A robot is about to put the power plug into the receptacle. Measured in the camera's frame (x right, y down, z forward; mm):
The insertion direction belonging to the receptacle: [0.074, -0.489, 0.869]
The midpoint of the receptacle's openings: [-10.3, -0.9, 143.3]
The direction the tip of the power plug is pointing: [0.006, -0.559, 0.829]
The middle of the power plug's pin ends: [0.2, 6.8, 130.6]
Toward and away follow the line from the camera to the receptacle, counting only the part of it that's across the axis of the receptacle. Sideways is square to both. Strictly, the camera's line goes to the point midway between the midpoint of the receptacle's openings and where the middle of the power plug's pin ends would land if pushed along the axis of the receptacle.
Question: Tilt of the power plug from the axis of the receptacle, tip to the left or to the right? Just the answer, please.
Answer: left
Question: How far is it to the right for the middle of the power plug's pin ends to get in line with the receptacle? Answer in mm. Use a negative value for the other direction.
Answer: -11.5
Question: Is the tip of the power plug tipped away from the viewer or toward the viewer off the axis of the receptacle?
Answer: toward
